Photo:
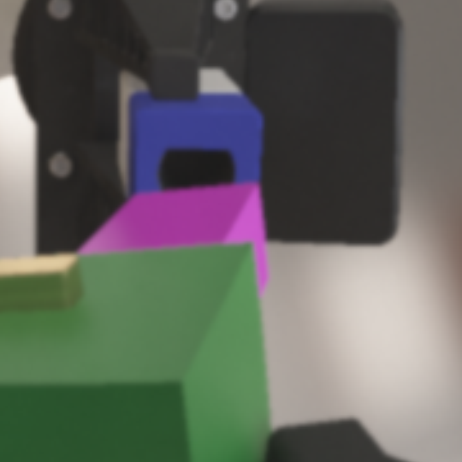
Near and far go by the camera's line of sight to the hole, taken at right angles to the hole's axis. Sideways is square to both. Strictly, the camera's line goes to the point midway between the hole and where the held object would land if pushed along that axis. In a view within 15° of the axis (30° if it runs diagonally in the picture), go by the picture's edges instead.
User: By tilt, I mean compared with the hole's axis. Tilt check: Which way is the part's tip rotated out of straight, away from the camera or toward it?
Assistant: The tip is rotated 10° away from the camera.
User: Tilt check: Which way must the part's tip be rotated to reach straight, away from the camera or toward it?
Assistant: The tip must be rotated 10° toward the camera.
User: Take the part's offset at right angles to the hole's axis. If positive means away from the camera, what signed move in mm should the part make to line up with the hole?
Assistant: +0.9 mm
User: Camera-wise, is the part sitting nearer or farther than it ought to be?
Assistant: nearer
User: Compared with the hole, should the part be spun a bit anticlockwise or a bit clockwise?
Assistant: clockwise
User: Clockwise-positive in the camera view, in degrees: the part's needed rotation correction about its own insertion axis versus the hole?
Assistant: 11°
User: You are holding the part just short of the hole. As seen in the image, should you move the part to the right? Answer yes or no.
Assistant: No
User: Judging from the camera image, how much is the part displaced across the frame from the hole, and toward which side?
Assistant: 1.2 mm toward the right
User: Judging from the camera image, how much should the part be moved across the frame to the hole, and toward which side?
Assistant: 1.2 mm toward the left
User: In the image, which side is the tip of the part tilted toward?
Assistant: Right
